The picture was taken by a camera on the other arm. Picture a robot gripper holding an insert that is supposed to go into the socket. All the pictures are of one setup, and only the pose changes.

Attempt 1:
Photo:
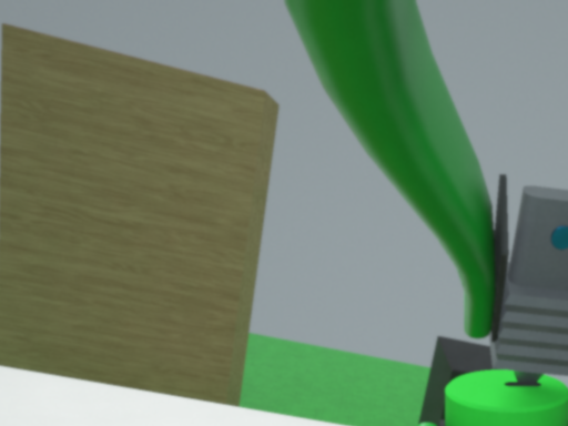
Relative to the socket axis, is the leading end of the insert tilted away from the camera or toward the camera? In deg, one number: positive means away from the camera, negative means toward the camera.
13
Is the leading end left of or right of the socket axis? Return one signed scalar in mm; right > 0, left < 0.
0.8
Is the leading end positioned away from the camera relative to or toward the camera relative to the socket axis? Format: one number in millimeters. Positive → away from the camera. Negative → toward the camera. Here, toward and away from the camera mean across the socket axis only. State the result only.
1.1
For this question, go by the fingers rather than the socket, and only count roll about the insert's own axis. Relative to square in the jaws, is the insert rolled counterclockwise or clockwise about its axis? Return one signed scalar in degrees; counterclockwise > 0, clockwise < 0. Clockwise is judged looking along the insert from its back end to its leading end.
1
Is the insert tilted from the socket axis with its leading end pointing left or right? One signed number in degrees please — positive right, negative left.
-9
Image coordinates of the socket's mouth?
(522, 384)

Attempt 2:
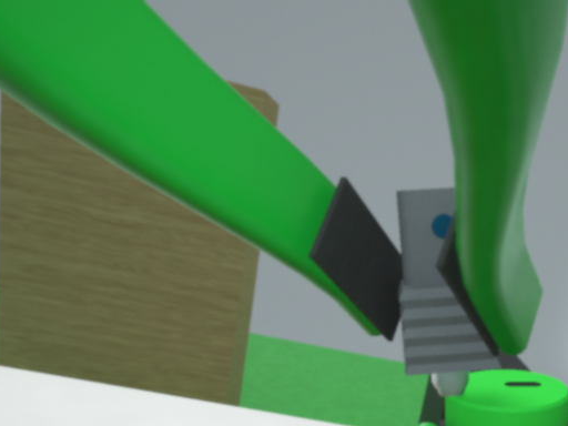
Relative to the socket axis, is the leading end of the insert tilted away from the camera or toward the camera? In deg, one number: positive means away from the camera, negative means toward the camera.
-1
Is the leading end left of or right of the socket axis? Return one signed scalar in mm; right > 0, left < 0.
-17.0
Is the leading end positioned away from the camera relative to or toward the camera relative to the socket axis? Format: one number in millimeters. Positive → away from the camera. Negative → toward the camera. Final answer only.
-9.8
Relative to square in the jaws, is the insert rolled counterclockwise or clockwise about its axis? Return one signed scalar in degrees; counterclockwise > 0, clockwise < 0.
31
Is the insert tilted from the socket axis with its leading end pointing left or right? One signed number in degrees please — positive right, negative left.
3
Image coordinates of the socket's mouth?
(522, 384)

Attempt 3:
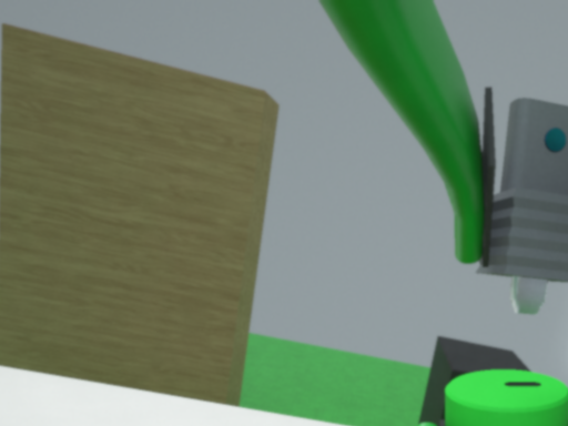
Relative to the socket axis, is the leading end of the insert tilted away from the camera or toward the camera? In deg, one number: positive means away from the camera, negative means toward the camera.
-10
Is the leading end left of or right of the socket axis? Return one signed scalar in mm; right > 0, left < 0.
0.0
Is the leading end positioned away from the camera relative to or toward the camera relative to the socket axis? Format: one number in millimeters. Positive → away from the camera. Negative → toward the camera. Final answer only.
0.0
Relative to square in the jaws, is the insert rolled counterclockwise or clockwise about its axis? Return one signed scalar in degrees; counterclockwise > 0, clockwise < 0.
17
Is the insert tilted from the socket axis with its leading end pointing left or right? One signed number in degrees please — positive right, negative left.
-5
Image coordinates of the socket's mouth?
(522, 384)

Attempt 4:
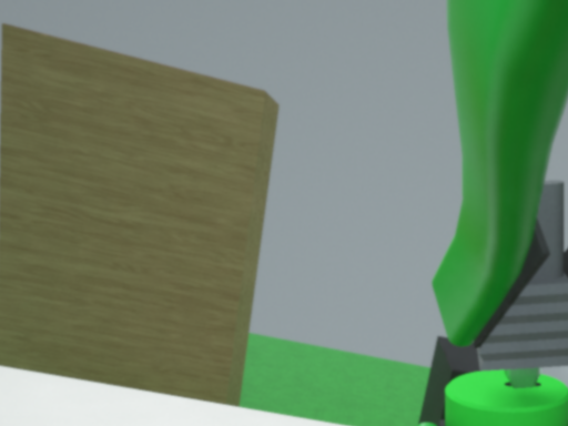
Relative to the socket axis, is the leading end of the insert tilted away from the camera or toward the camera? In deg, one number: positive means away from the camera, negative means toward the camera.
4
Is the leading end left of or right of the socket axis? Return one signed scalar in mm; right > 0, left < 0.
0.2
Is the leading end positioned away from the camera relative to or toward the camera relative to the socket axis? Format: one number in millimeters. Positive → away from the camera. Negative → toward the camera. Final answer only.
-5.5
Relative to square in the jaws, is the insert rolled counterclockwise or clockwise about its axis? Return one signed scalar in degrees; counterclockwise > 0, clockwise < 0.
-24
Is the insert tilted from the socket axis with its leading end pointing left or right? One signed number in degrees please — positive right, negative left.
3
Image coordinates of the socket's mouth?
(522, 384)

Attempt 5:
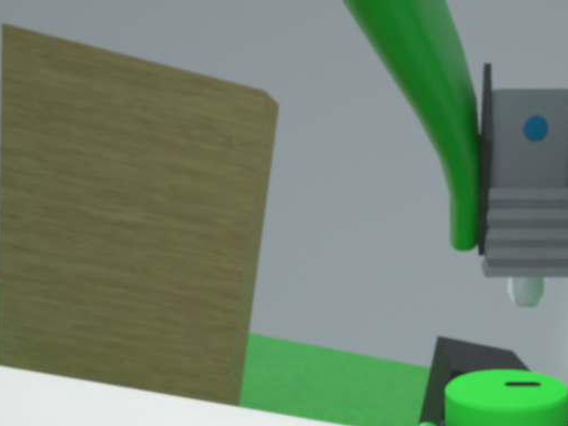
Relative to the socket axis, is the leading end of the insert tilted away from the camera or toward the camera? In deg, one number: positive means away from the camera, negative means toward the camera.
0
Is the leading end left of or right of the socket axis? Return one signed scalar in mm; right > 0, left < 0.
0.0
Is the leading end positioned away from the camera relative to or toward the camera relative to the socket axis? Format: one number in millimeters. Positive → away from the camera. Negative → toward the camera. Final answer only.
0.0
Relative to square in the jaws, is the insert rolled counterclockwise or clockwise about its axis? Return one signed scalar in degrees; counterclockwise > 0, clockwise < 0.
0
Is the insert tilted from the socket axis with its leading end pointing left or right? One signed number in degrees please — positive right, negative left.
0
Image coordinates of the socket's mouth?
(522, 384)

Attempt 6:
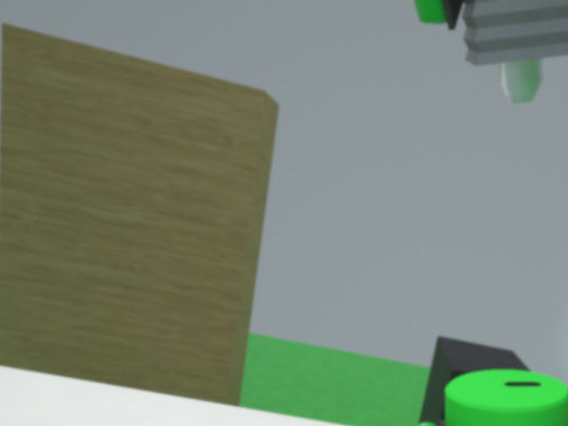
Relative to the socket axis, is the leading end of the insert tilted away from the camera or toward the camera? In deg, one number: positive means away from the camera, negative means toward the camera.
13
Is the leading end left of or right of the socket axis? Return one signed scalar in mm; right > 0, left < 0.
-2.6
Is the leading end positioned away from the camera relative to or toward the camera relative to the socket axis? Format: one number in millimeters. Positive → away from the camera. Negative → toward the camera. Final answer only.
-1.4
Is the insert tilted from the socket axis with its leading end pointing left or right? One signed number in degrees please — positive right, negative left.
4
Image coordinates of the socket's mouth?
(522, 384)

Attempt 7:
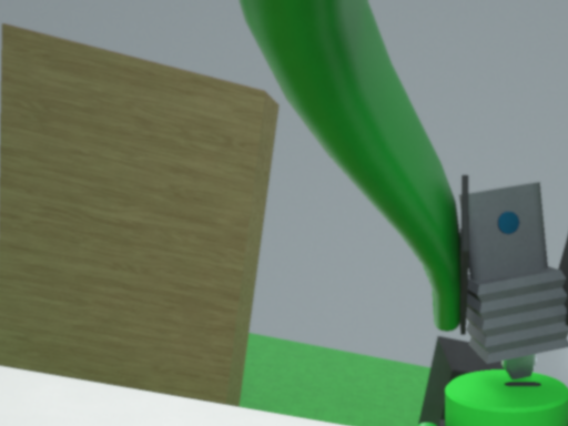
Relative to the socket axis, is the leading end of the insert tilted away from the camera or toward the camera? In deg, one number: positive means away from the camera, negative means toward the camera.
1
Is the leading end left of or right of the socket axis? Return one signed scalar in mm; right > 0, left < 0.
-0.5
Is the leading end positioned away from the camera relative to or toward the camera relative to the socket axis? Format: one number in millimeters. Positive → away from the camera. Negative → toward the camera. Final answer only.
4.1
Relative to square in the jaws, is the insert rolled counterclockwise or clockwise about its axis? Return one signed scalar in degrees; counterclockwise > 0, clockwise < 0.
11
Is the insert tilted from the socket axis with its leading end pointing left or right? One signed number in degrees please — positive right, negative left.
8
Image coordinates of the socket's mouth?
(522, 384)

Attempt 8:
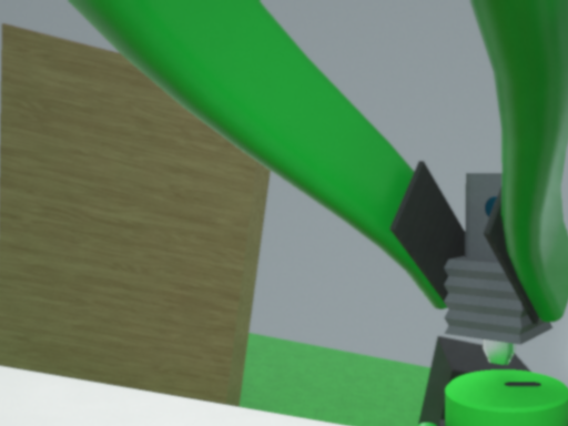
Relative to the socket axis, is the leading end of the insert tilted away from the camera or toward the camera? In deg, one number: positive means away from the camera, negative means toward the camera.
0
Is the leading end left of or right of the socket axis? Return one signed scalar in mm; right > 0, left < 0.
-6.2
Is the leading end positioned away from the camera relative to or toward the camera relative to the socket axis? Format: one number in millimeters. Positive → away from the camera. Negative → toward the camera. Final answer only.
7.4
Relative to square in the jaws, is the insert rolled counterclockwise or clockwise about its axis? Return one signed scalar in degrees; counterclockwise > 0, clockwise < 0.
0
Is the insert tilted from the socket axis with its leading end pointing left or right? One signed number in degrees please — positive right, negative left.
0
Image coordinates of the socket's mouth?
(522, 384)
